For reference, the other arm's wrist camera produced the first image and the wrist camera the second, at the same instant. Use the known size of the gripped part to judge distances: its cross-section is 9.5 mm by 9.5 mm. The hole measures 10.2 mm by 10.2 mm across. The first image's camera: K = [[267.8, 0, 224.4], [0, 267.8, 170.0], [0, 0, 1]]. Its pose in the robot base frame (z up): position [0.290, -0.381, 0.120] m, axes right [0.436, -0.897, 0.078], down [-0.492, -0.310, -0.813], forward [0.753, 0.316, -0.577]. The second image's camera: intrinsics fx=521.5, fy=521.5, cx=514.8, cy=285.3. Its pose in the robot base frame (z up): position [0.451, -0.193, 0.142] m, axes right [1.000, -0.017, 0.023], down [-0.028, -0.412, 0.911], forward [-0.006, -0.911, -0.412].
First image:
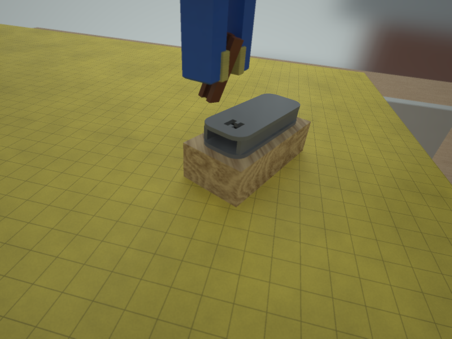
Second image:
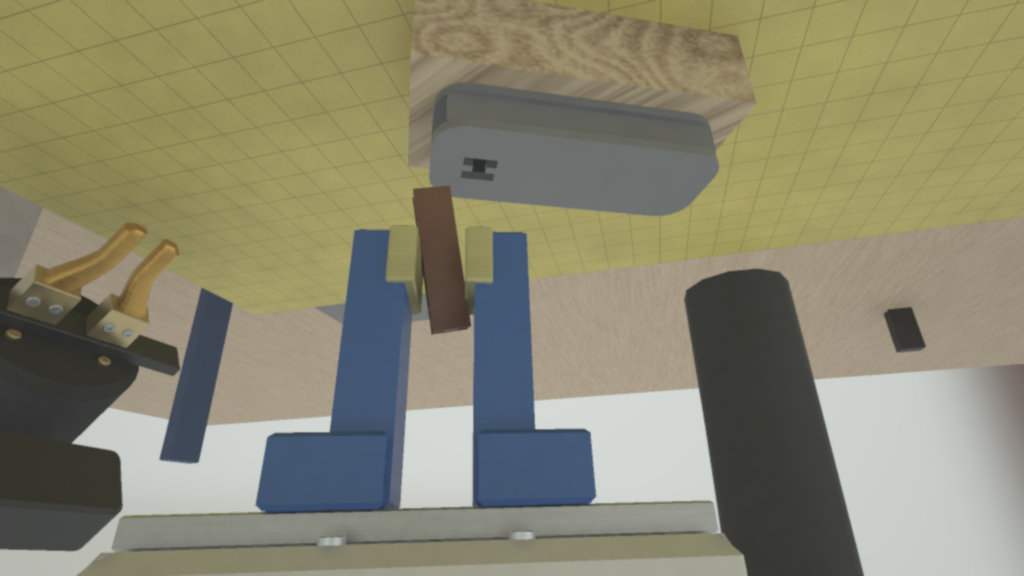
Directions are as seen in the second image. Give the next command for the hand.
Tilt the gripped part's tail end 10° to the left and 15° toward the viewer, pivoting on its tip. Shift the gripped part 13.4 mm to the right and 11.9 mm away from the viewer. Then guide it straight in.

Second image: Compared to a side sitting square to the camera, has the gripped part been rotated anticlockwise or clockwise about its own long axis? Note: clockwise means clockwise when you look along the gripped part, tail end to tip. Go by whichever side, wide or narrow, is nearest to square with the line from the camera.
clockwise

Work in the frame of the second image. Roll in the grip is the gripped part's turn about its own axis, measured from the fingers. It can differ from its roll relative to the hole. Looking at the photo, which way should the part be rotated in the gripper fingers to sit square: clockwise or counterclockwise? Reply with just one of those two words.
counterclockwise
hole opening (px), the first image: (234, 123)
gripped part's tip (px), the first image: (208, 98)
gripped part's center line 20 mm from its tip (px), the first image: (220, 66)
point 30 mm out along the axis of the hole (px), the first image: (239, 77)
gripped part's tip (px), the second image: (430, 193)
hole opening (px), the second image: (479, 169)
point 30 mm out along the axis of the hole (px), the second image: (478, 257)
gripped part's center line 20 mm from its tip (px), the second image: (441, 266)
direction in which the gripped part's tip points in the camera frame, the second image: [-0.16, -0.98, 0.15]
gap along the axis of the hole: 17.5 mm
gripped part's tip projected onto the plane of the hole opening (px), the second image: (433, 141)
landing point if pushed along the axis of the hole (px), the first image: (207, 125)

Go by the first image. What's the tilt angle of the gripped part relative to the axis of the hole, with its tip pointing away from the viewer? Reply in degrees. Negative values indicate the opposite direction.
-1
